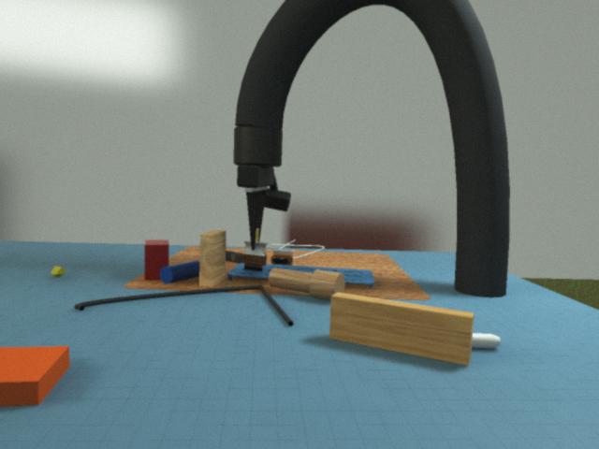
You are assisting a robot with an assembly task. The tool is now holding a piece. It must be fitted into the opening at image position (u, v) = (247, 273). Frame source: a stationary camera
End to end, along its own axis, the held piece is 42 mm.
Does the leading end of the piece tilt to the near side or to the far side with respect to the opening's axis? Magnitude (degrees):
Near side, 6°

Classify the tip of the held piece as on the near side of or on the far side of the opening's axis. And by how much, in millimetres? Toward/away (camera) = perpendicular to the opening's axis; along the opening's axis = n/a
Can't tell exactly from this view: probably between 6.0 mm to the far side and 34.0 mm to the far side. I'd look again from closer, or from another side.

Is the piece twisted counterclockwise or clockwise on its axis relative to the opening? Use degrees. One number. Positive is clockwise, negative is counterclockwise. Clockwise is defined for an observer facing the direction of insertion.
0

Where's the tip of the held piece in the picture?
(253, 270)

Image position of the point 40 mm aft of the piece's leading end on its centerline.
(256, 243)

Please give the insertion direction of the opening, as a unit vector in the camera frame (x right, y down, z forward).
[-0.04, 0.99, 0.11]

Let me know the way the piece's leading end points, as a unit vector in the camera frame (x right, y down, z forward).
[-0.10, 0.99, 0.00]

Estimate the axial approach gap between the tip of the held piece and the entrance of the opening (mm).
2.1 mm

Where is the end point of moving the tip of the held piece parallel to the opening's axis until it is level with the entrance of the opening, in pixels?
(253, 271)

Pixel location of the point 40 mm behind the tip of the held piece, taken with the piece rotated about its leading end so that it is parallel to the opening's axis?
(254, 243)
